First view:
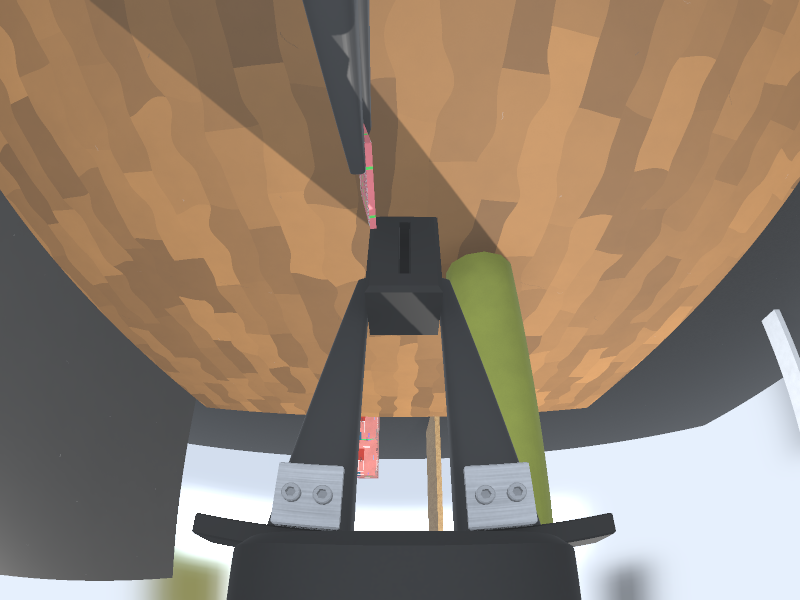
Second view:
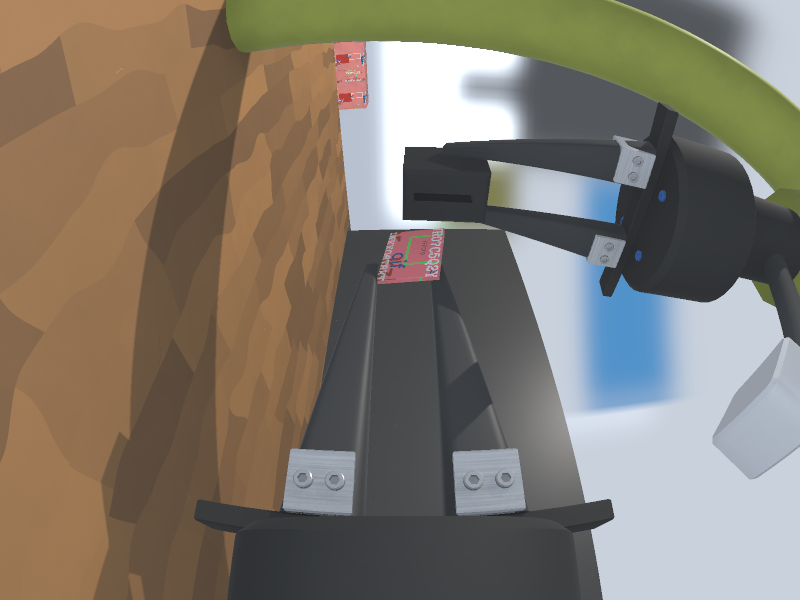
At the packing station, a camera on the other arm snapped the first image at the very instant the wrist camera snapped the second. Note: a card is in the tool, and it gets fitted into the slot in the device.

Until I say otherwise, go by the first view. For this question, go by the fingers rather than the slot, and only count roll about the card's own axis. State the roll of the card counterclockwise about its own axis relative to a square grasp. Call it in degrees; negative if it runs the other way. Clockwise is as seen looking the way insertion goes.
13
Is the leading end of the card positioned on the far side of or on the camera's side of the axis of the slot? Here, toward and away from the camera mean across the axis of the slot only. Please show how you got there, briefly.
The first view: leading end at x=368, y=210, slot at x=404, y=246
The second view: leading end at x=417, y=232, slot at x=443, y=198
Let g be the gap along the axis, d the offset away from the first view's camera, and s the offset to the right in the first view
s ≈ -12.5 mm
In the first view it looks 13.1 mm out along the axis: 0.71 g + 0.7 d + 0.04 s = 13.1
In the second view it looks -12.3 mm across the axis (right is positive): -1.0 d + 0.05 s = -12.3
Solving: g = 7.6 mm, d = 11.7 mm
So: far side
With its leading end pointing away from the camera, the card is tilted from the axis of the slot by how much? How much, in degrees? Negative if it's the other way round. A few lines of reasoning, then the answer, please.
Leading end at x=368, y=210
10 mm back along its center line: x=366, y=186
If it were straight, that would be at x=366, y=188
The difference has a component of 1.7 px away from the camera
At about 1.68 px/mm, that's 1.7 / 1.68 = 1.0 mm
Its rear end leans asin(1.0 / 10) = 6° that way, so its leading end points towards the camera
So: -6
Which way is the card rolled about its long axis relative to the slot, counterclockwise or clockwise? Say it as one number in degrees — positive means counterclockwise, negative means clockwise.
13
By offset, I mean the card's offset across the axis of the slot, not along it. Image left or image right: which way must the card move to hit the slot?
Image right
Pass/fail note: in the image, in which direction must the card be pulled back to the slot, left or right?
Right
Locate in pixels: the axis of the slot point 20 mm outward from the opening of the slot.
x=404, y=201
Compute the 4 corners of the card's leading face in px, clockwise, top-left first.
x=360, y=194, x=366, y=193, x=376, y=228, x=370, y=229
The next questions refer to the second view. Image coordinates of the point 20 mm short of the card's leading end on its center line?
x=411, y=260
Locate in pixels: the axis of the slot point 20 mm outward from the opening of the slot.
x=445, y=223
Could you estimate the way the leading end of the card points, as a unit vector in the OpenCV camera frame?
[0.15, -0.69, 0.71]
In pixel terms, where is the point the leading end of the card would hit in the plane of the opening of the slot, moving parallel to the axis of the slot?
x=417, y=222
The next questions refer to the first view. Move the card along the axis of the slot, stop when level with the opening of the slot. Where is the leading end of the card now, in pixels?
x=369, y=225
